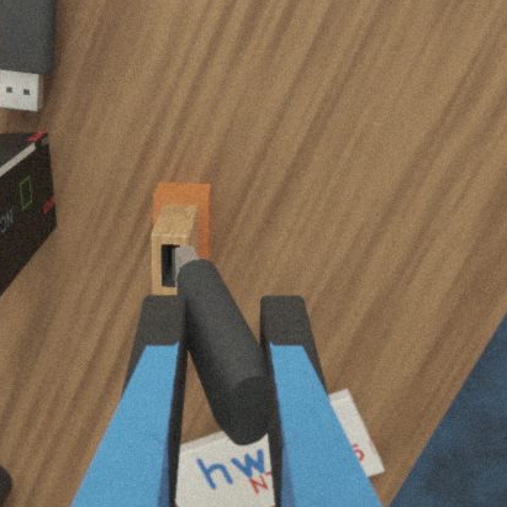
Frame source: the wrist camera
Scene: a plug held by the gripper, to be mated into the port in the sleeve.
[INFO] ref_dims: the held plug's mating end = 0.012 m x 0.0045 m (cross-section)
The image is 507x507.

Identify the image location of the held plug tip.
(183, 267)

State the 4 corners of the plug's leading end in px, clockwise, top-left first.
(174, 247), (192, 244), (192, 286), (175, 289)

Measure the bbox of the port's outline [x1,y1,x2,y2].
[160, 244, 180, 287]

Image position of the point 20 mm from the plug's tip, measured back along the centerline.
(205, 314)

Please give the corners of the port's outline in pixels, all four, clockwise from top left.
(160, 244), (180, 244), (180, 287), (161, 286)

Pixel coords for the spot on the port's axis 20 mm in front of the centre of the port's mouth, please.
(157, 309)

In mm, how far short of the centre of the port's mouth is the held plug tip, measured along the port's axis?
7.5 mm

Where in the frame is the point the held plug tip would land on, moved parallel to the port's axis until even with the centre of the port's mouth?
(187, 252)

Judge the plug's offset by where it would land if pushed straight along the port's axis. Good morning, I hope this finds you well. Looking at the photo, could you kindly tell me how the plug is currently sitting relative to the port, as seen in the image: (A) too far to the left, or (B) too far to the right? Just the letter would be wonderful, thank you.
B

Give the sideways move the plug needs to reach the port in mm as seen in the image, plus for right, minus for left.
-3.4 mm

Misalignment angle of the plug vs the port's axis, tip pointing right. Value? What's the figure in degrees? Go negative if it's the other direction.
-21

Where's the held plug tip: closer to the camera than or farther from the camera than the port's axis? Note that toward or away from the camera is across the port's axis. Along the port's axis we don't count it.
closer

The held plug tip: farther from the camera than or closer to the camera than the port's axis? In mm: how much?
5.1 mm closer

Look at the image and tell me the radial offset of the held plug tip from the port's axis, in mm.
6.1
